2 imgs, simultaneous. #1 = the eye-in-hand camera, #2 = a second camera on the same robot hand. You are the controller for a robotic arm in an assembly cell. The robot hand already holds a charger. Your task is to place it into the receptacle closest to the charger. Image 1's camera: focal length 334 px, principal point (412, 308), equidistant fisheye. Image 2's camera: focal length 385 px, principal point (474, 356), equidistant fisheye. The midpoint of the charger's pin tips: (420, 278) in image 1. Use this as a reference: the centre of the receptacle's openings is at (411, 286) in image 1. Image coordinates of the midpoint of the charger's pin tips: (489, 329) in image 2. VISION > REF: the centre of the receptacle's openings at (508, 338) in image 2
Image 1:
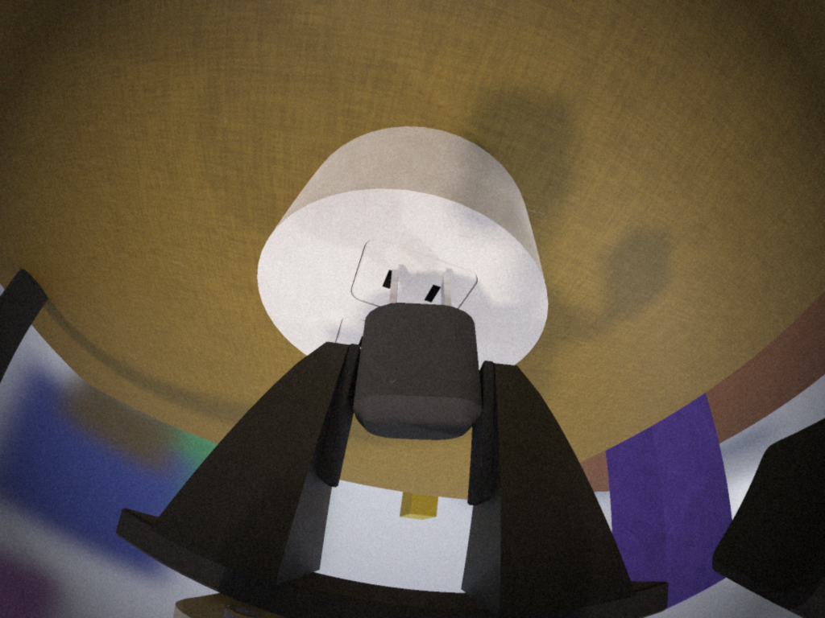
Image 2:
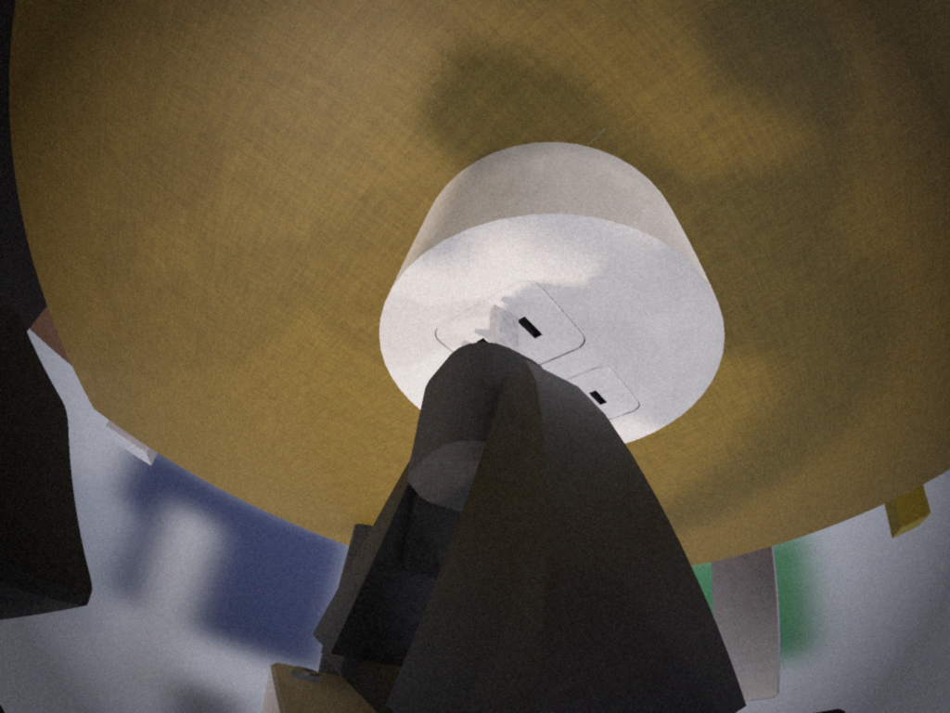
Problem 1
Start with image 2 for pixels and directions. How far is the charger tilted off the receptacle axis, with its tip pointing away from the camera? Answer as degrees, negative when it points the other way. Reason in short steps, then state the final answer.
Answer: If it were straight, the charger would be seen about 46° from end-on
It's seen about 42° from end-on
Its tail end leans 46 - 42 = 4° nearer to the camera, so its tip points further from the camera
=> +4

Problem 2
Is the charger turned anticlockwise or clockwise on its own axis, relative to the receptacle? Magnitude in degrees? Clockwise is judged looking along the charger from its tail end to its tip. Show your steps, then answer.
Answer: Across its tip, its midline runs from (477, 323) to (500, 335)
Matched to the receptacle, that would run from (479, 321) to (497, 337)
So it's rolled about 17° anticlockwise
=> Anticlockwise, 17°

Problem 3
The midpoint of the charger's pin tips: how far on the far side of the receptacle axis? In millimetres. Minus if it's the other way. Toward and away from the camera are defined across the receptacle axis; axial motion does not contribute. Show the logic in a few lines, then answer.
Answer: Image 2: tip at (489, 329), receptacle at (508, 338)
Image 1: tip at (420, 278), receptacle at (411, 286)
Let g be the gap along the axis, d the offset away from image 2's camera, and s the offset to the right in image 2
s ≈ -4.9 mm
In image 2 it looks -1.4 mm out along the axis: 0.73 g + 0.69 d + 0.02 s = -1.4
In image 1 it looks 1.9 mm across the axis (right is positive): -0.85 d + 0.53 s = 1.9
Solving: g = 3.2 mm, d = -5.3 mm
=> -5.3
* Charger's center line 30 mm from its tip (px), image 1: (417, 385)
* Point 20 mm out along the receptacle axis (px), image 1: (401, 346)
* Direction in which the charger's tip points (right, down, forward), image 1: [0.03, -0.77, 0.63]
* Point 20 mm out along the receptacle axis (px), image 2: (500, 407)
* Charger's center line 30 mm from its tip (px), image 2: (479, 444)
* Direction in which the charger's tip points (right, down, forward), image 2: [0.08, -0.72, 0.69]
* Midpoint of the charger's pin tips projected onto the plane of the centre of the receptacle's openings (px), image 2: (490, 319)
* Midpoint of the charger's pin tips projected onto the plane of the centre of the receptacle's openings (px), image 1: (421, 269)
